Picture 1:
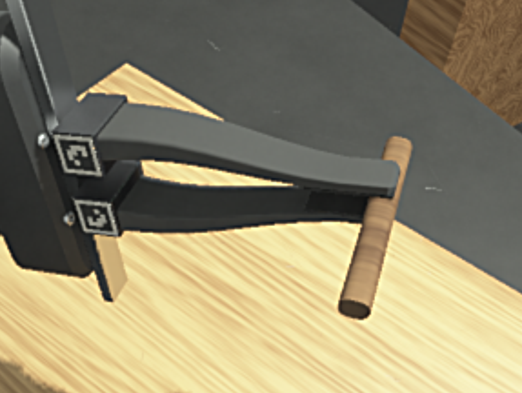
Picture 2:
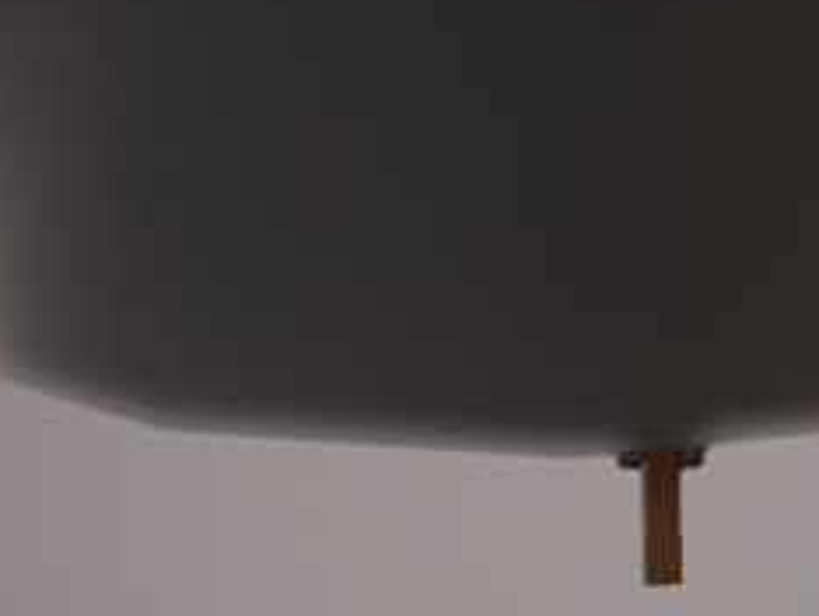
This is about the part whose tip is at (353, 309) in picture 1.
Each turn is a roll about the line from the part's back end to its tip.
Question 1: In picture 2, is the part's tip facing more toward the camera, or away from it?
away
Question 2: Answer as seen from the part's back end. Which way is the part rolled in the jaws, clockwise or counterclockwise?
counterclockwise
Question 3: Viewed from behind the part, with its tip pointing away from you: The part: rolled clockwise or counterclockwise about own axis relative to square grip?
counterclockwise
